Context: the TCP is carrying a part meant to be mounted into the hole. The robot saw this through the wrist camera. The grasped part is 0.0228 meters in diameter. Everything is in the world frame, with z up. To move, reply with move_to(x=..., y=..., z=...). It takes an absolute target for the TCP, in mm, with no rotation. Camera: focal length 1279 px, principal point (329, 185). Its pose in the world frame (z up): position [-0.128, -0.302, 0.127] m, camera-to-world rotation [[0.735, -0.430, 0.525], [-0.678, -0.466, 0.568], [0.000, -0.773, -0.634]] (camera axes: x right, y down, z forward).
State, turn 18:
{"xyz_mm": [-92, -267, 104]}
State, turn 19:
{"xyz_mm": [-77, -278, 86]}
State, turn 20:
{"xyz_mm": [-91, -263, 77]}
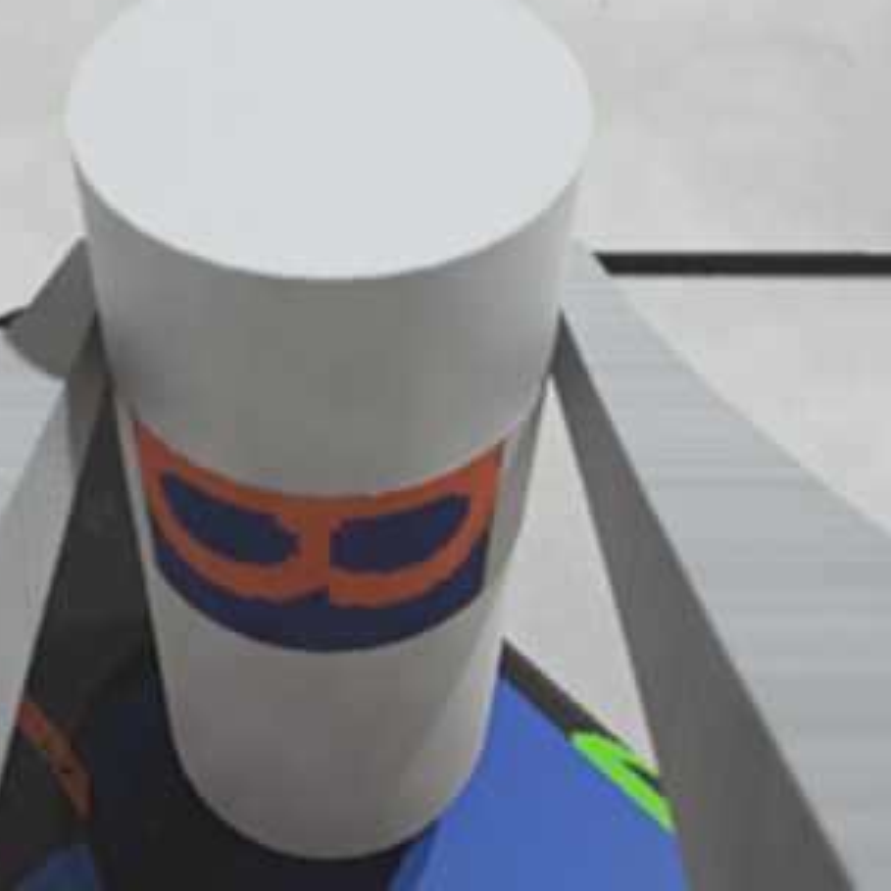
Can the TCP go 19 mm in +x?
move_to(x=-72, y=-263, z=77)
